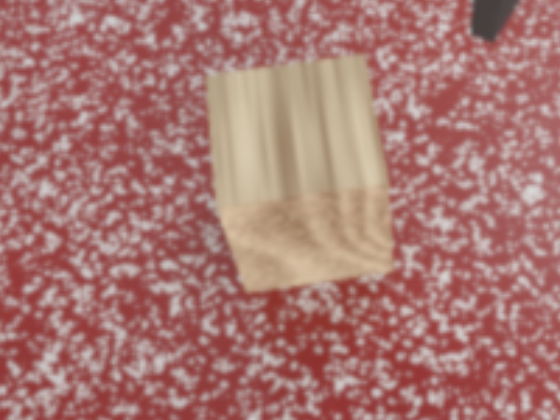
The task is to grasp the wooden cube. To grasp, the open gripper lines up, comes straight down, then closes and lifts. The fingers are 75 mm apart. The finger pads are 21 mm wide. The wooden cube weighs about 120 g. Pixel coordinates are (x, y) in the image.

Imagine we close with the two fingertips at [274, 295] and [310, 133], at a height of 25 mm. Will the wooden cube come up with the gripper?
No.
